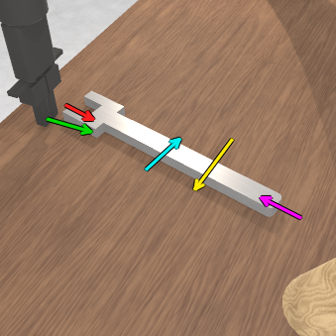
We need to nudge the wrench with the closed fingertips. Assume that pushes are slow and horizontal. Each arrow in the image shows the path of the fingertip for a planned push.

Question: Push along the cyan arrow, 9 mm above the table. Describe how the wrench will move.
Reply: It slides, and turns counterclockwise by about 20° (seen from above).
